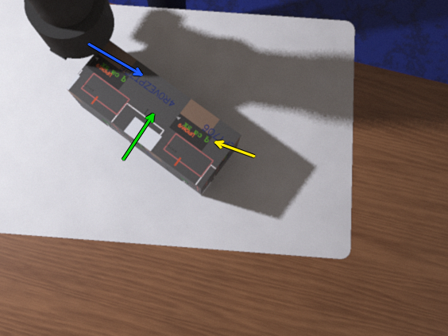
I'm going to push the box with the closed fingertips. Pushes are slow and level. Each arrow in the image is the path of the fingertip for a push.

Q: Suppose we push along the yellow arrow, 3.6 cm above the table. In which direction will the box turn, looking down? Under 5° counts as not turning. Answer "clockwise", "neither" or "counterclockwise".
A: neither

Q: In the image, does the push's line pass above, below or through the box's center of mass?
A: Through it

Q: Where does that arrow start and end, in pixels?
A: From [254, 156] to [215, 142]
